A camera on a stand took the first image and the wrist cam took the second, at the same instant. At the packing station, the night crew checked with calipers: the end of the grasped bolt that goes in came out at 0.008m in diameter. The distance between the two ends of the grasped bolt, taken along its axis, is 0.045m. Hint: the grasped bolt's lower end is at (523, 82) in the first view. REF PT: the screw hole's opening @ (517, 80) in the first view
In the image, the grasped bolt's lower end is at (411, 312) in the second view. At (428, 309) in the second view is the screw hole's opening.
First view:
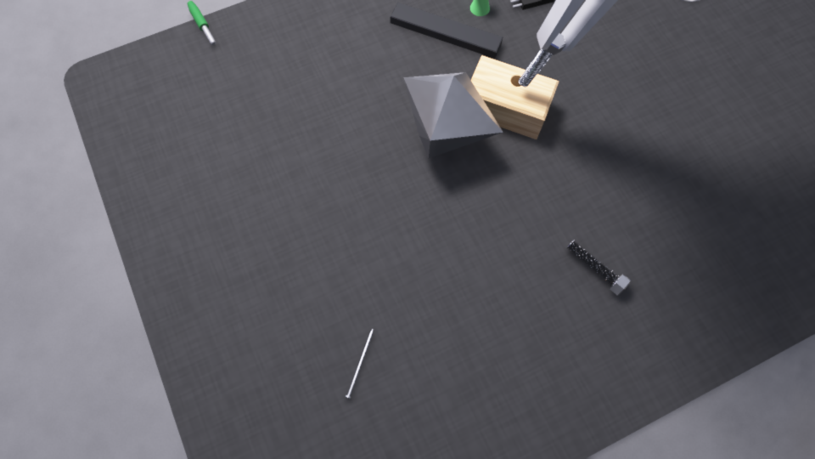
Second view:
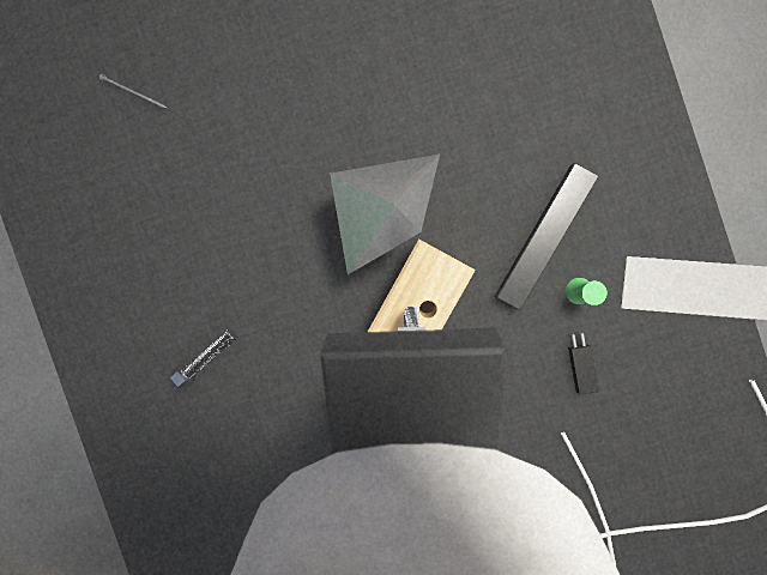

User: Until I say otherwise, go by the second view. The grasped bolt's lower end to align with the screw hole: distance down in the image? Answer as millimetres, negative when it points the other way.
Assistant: -0.7
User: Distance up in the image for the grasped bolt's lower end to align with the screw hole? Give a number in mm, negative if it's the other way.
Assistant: 0.7
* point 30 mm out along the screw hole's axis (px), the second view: (430, 315)
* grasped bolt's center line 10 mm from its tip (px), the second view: (411, 320)
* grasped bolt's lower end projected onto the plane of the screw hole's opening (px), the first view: (520, 91)
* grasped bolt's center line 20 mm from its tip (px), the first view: (537, 64)
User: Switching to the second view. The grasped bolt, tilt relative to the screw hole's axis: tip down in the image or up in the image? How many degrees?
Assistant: 16° up
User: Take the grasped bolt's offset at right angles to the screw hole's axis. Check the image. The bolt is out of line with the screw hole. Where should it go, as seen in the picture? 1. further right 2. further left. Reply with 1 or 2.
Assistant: 1
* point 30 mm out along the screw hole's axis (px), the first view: (525, 53)
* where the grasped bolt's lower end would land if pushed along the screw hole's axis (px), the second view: (411, 310)
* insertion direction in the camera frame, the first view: [0.00, 0.36, 0.93]
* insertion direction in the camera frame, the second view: [0.06, -0.04, 1.00]
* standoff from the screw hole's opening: 10.7 mm
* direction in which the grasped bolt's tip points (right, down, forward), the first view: [-0.28, 0.39, 0.88]
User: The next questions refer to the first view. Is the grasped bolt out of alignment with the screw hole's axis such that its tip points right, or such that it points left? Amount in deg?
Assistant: 15° left
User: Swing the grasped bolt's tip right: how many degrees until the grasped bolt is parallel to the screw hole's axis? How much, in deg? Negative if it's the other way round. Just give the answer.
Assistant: 15
